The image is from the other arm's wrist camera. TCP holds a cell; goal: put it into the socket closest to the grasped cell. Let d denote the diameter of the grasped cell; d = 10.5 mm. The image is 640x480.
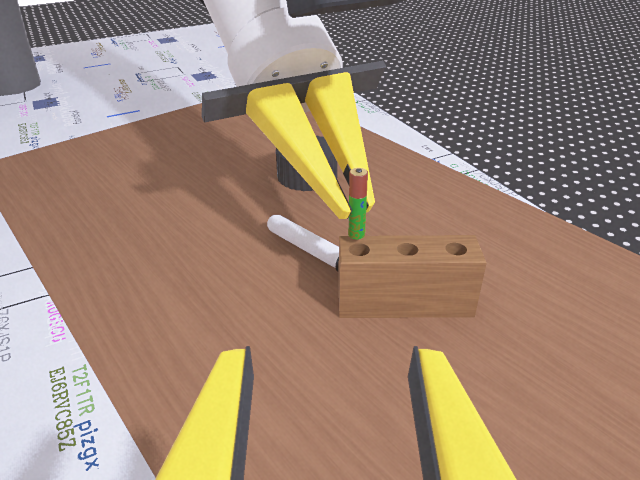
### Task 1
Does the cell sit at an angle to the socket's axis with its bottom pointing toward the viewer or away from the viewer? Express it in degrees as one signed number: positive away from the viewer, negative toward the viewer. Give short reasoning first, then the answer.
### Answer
Bottom at (356, 234)
30 mm back along its center line: (358, 192)
If it were straight, that would be at (358, 192)
The difference has a component of 0.0 px away from the viewer
At about 0.88 px/mm, that's 0.0 / 0.88 = 0.0 mm
Its upper end leans asin(0.0 / 30) = 0° that way
Final answer: 0

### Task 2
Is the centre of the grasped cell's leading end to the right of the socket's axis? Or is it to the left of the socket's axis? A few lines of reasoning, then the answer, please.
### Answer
Bottom at (356, 234), socket at (359, 249)
Gap along the axis ≈ 4.6 mm
Pushed straight in, it lands at (356, 240)
Its miss has a component of 3.2 px to the left
Scale that way ≈ 1.63 px/mm
Offset = 3.2 / 1.63 = 2.0 mm
Final answer: left

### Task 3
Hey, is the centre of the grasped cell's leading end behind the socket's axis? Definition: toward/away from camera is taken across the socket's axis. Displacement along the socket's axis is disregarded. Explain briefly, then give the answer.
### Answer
Bottom at (356, 234), socket at (359, 249)
Gap along the axis ≈ 4.6 mm
Pushed straight in, it lands at (356, 240)
Its miss has a component of 8.6 px away from the viewer
Scale that way ≈ 0.96 px/mm
Offset = 8.6 / 0.96 = 9.0 mm
Final answer: yes

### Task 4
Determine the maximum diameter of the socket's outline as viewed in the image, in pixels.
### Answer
21 px

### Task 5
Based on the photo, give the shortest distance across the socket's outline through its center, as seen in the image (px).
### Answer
13 px

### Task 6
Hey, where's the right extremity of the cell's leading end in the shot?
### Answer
(364, 235)

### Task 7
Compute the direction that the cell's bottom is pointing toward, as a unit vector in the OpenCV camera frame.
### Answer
[0.02, 0.81, 0.59]

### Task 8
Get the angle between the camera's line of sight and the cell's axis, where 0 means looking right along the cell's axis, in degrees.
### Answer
55°

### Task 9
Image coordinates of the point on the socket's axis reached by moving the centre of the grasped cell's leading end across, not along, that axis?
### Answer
(359, 243)

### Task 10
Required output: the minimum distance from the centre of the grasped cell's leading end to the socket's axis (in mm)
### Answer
9.2 mm
